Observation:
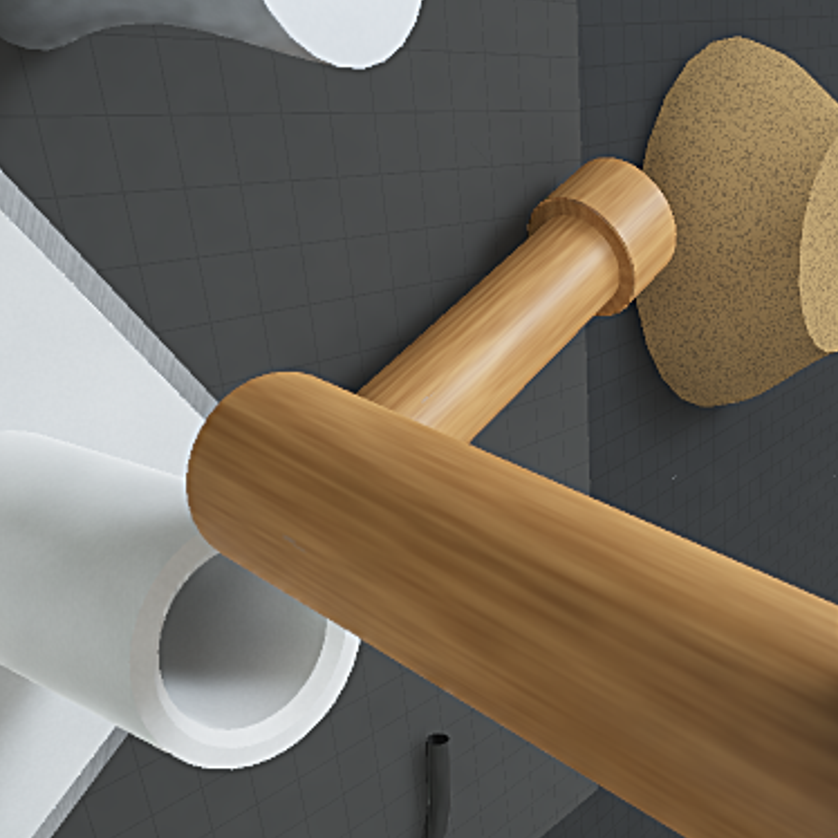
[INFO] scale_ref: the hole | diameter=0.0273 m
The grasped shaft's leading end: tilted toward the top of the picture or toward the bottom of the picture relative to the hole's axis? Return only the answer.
up

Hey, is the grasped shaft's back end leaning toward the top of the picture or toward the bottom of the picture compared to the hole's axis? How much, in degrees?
down, 8 deg

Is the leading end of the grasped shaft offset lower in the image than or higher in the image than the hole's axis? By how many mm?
higher, 21.7 mm

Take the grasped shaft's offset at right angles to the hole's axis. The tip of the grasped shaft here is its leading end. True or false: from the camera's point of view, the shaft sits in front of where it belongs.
True
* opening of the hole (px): (258, 640)
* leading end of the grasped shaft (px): (279, 471)
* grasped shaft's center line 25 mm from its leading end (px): (418, 543)
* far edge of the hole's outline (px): (329, 658)
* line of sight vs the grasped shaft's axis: 40 deg
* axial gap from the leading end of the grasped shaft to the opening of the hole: 11.3 mm
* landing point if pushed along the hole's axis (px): (221, 455)
